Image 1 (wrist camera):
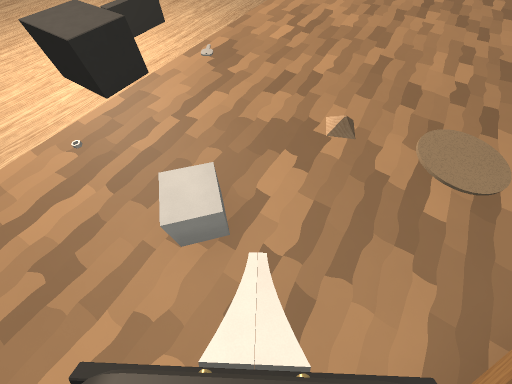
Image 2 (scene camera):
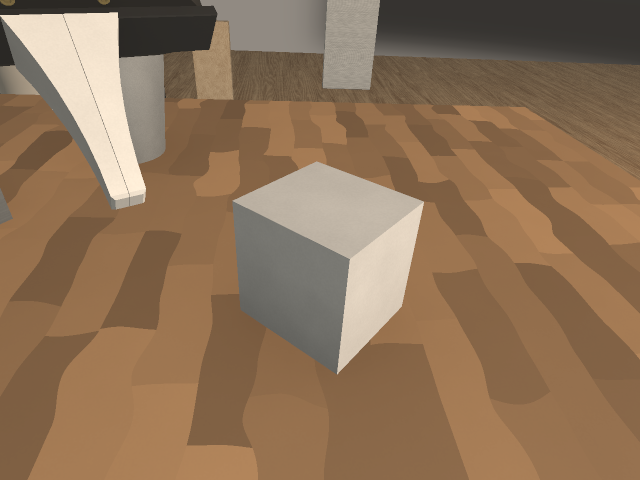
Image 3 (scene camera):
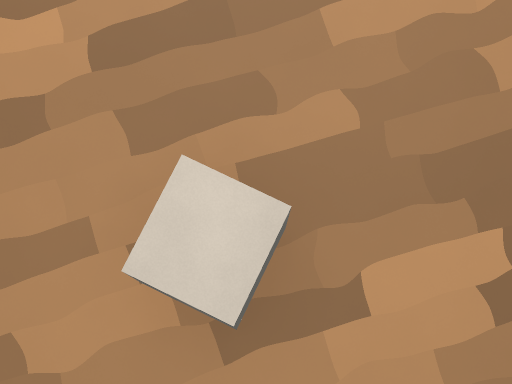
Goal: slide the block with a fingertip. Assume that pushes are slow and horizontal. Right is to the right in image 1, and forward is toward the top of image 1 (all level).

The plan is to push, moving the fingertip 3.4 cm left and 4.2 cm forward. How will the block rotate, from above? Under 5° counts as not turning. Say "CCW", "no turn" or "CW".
CCW

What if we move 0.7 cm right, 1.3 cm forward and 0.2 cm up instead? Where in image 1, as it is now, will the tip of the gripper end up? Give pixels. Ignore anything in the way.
[266, 239]

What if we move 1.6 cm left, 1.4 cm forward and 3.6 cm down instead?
[240, 252]

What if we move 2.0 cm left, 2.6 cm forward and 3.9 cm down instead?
[236, 241]

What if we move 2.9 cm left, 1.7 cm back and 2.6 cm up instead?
[210, 276]
